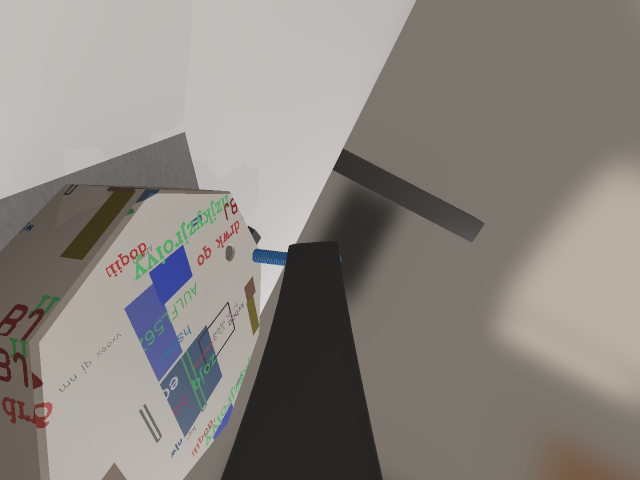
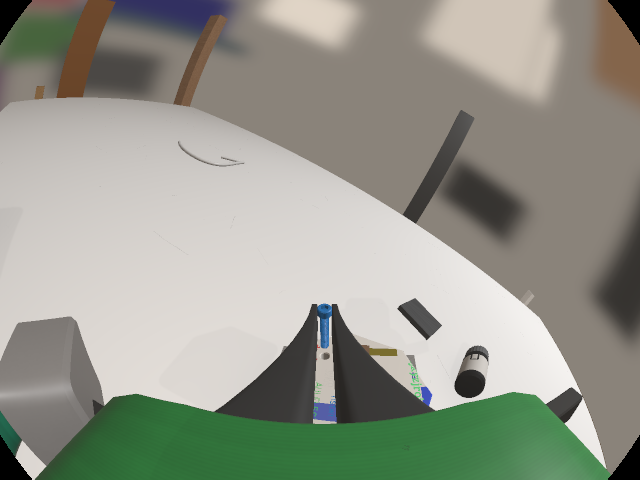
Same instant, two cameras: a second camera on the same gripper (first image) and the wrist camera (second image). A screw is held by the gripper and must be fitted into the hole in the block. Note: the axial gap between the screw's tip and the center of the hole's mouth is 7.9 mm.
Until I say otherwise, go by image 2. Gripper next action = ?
It's lined up and straight, so slide it straight in.
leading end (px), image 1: (255, 255)
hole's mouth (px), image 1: (230, 252)
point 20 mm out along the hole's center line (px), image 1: (295, 260)
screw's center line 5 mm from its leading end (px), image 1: (271, 257)
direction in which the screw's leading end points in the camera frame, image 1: [-0.96, -0.09, 0.26]
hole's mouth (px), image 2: (324, 355)
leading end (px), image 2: (324, 345)
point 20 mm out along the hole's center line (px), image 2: (324, 328)
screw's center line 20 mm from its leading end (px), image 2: (324, 315)
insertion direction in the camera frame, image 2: [0.01, 0.92, 0.39]
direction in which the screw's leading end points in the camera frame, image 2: [0.02, 0.92, 0.39]
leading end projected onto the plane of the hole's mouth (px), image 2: (324, 355)
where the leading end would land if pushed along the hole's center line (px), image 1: (230, 252)
